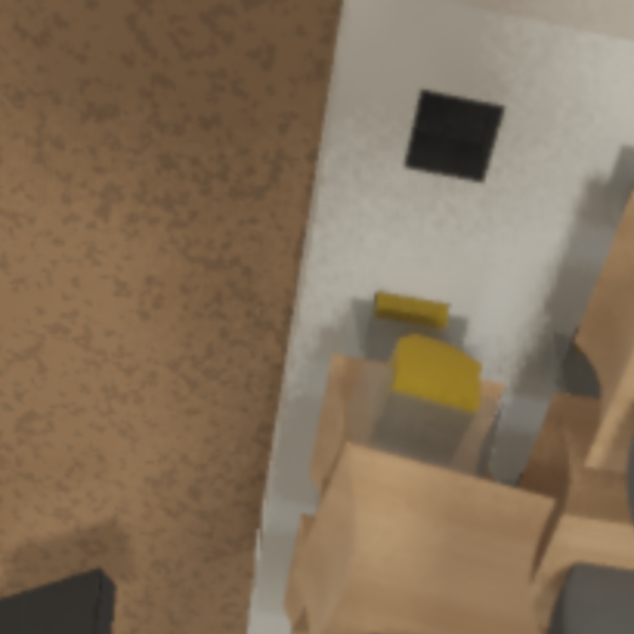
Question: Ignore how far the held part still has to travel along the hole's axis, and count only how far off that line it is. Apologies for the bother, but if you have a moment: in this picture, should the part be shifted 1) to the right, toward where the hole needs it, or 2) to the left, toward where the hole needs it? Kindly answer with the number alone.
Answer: 1

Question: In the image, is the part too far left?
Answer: Yes

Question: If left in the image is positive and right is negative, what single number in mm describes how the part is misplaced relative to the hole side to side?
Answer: +3 mm

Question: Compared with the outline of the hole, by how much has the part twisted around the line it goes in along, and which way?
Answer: Clockwise, 7°.

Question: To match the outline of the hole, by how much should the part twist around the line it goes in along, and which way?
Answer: Anticlockwise, 7°.

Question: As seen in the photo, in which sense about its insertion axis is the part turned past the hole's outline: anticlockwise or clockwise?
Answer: clockwise

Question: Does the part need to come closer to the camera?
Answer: Yes.

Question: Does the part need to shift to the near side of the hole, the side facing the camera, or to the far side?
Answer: near
